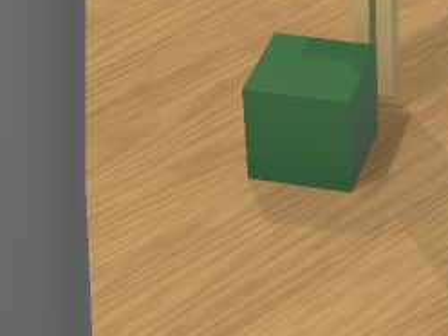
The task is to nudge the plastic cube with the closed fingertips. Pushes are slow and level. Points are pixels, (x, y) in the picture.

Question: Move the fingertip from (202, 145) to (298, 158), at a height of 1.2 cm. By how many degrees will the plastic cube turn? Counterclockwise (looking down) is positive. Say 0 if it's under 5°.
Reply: 33
